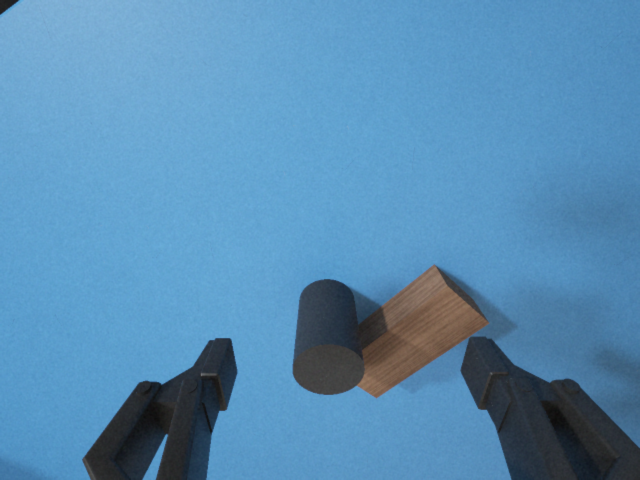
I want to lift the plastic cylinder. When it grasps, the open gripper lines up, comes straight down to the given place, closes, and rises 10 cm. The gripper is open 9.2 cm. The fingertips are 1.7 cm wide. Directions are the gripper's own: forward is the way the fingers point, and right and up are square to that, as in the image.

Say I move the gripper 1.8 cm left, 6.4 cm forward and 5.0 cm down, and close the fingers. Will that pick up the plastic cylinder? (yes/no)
yes

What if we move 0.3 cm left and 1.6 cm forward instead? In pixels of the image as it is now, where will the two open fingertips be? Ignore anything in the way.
[238, 327] and [443, 325]

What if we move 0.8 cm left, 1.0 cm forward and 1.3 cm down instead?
[226, 358] and [430, 357]

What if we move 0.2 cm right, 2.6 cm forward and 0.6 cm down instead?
[253, 321] and [442, 320]
